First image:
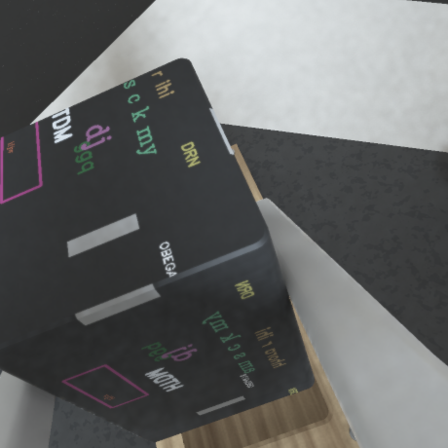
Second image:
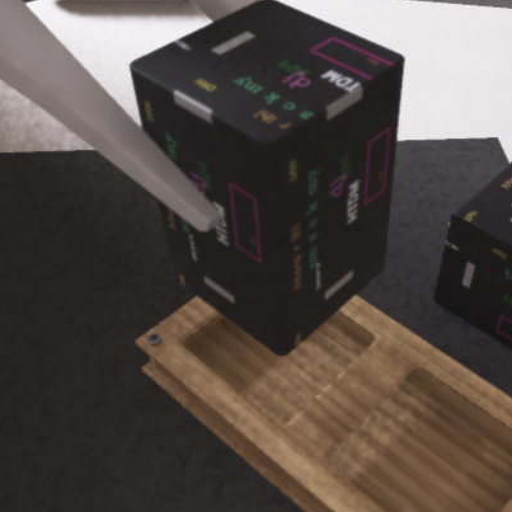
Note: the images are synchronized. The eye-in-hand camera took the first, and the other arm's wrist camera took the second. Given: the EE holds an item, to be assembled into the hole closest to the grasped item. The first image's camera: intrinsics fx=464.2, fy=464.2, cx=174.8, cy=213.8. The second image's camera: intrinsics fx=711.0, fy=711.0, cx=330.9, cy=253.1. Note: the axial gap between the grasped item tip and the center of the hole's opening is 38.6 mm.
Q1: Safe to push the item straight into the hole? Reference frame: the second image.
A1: Yes. It's lined up and straight, so push it straight in.
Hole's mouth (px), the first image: [234, 369]
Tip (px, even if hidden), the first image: [206, 333]
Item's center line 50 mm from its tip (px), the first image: [154, 264]
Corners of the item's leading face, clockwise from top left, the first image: [122, 294], [254, 242], [315, 384], [149, 442]
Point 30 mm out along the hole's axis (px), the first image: [213, 343]
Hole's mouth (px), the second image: [280, 339]
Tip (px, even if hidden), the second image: [280, 272]
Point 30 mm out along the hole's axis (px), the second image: [279, 288]
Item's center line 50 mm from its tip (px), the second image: [273, 160]
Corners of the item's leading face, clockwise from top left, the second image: [172, 276], [277, 202], [385, 267], [282, 358]
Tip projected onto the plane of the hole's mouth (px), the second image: [280, 339]
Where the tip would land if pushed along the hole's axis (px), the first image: [234, 368]
